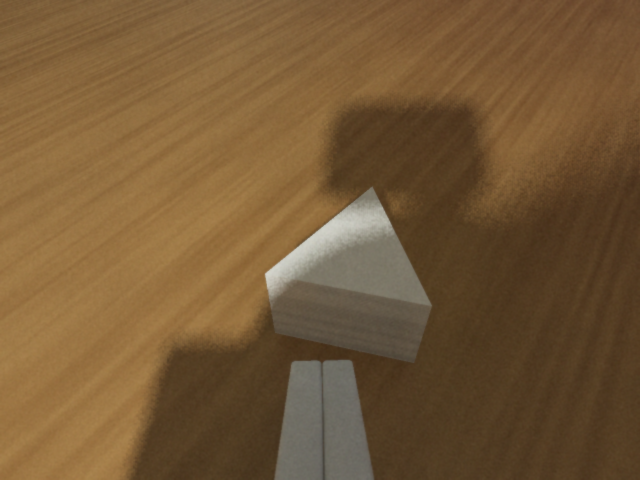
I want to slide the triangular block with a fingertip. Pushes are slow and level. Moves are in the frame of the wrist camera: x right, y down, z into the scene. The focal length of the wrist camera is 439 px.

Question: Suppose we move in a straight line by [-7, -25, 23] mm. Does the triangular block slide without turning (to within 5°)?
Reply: No.

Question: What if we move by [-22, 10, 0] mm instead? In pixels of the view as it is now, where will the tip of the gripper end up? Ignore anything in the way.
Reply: [228, 449]
